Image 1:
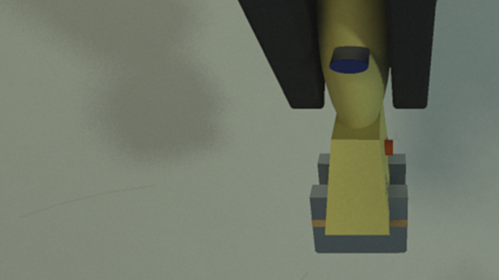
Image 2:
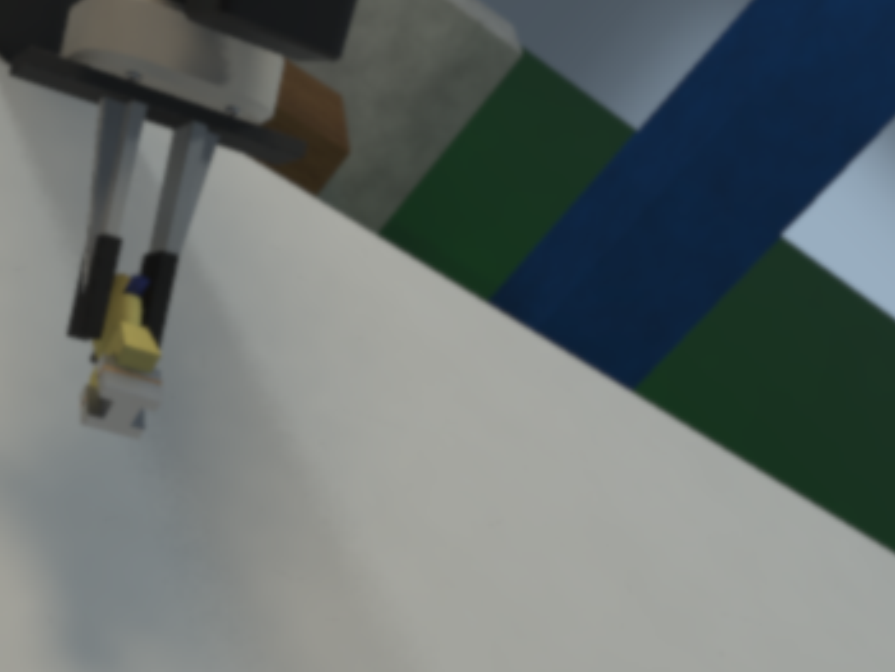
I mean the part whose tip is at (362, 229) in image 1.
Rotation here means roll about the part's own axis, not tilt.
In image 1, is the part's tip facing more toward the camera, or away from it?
away
